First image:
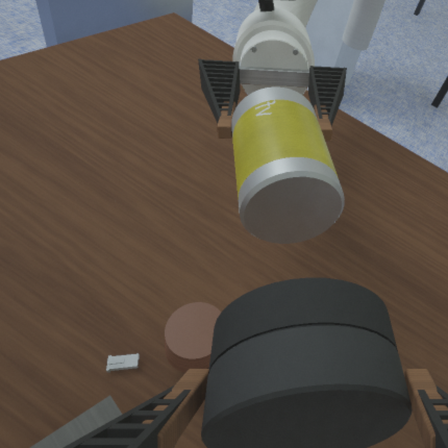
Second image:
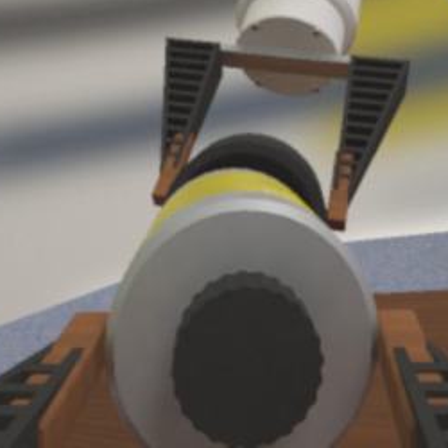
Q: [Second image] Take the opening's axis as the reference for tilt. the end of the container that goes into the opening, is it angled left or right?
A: left
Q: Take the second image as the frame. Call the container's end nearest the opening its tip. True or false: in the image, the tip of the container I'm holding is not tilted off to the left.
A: False
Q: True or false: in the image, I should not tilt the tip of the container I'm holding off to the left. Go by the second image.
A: True
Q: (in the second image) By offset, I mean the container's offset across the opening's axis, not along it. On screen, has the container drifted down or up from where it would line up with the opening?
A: Up
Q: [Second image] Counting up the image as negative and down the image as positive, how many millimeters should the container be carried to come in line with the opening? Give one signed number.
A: +6 mm
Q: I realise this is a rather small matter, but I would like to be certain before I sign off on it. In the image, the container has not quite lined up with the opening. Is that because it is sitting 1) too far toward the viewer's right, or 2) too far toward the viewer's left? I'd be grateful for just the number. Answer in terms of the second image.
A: 1
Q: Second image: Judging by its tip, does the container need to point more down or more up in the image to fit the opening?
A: up
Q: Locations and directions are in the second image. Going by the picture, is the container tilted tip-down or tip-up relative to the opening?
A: tip-down
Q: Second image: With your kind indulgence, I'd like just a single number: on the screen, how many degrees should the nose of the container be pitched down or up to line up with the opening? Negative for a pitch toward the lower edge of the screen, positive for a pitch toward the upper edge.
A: +4°
